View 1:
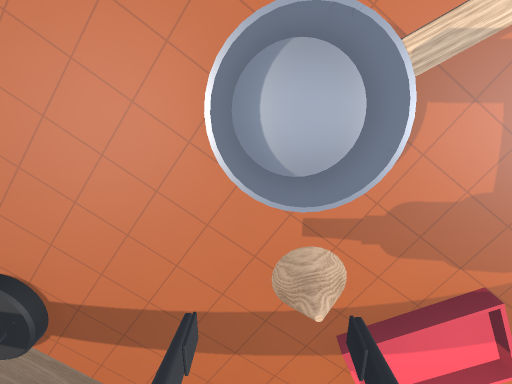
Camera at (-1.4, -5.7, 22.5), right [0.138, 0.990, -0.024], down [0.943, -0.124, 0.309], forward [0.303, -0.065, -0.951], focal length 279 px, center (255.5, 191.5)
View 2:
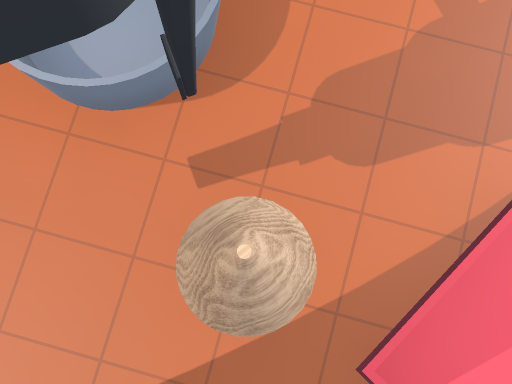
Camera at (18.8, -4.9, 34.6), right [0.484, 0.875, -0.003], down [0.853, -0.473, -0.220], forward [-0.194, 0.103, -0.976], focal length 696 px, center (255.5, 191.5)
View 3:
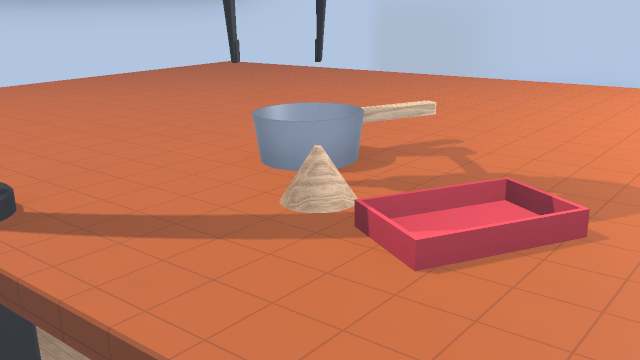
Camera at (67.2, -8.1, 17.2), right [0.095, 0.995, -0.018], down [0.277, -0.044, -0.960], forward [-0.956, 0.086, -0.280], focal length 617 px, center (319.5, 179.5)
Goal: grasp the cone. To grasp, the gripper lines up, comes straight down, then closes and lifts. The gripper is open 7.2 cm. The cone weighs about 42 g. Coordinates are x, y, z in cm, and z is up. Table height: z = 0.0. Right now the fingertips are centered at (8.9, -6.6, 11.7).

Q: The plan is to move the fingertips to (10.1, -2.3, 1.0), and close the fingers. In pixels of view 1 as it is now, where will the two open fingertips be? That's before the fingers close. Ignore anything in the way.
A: (277, 236) and (362, 237)

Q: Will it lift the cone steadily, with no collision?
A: No

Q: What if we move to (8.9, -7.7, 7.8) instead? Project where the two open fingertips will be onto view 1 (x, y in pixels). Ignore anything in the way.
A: (194, 278) and (310, 281)

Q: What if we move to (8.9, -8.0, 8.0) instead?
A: (189, 281) and (307, 283)

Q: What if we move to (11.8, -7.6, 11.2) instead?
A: (193, 362) and (328, 366)

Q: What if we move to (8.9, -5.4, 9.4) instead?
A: (227, 291) and (356, 294)
